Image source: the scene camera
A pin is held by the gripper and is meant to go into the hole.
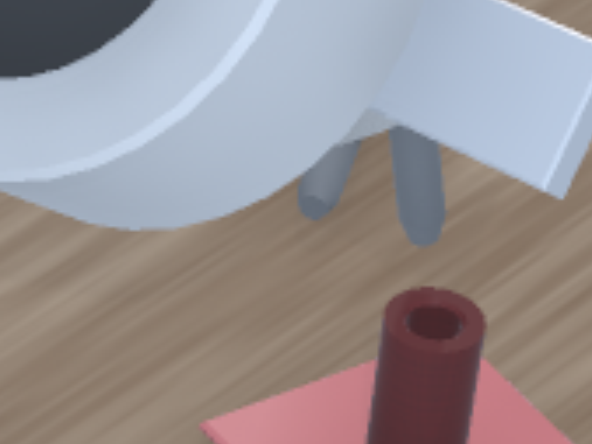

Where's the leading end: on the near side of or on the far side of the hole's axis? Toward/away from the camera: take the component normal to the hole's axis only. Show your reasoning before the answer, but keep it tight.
Leading end at (424, 235), hole at (434, 319)
Gap along the axis ≈ 5.9 mm
Pushed straight in, it lands at (419, 266)
Its miss has a component of 50.4 px to the far side
Scale that way ≈ 4.22 px/mm
Offset = 50.4 / 4.22 = 11.9 mm
Final answer: Far side
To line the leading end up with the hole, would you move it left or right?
Right
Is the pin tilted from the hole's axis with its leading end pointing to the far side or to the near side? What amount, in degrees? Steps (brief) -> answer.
Leading end at (424, 235)
10 mm back along its center line: (418, 184)
If it were straight, that would be at (431, 181)
The difference has a component of 3.9 px to the near side
At about 4.13 px/mm, that's 3.9 / 4.13 = 0.9 mm
Its rear end leans asin(0.9 / 10) = 5° that way, so its leading end points to the far side
Final answer: 5° to the far side
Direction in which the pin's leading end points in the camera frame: [0.14, 0.72, 0.68]
